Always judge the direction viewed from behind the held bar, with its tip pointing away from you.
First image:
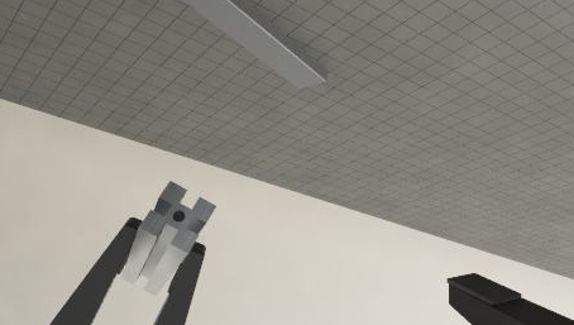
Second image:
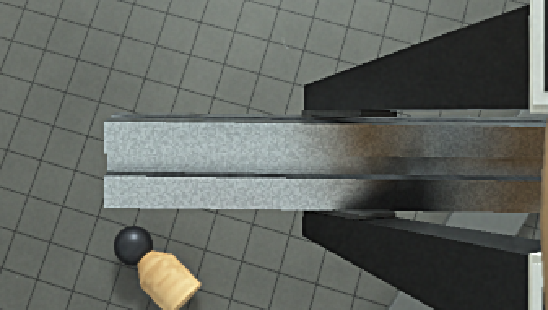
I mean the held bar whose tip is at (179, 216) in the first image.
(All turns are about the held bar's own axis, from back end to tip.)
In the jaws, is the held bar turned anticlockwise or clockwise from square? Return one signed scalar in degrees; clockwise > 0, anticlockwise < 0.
-6.5
